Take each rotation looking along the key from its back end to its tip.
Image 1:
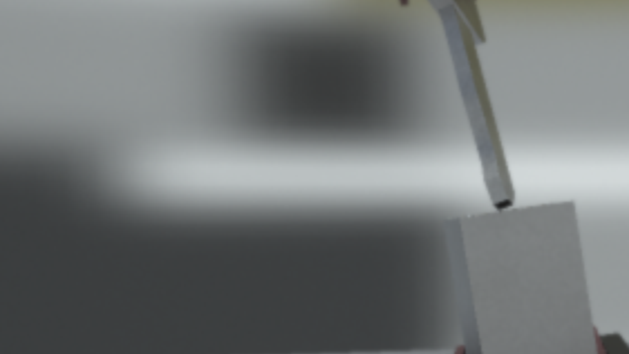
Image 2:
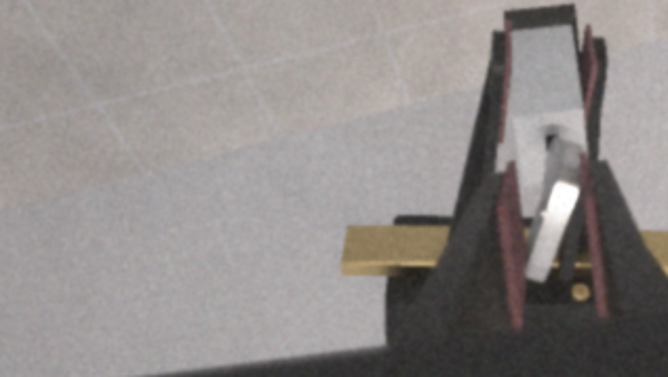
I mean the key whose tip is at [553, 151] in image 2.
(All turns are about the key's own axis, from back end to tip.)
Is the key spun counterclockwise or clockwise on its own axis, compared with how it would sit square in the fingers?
Clockwise
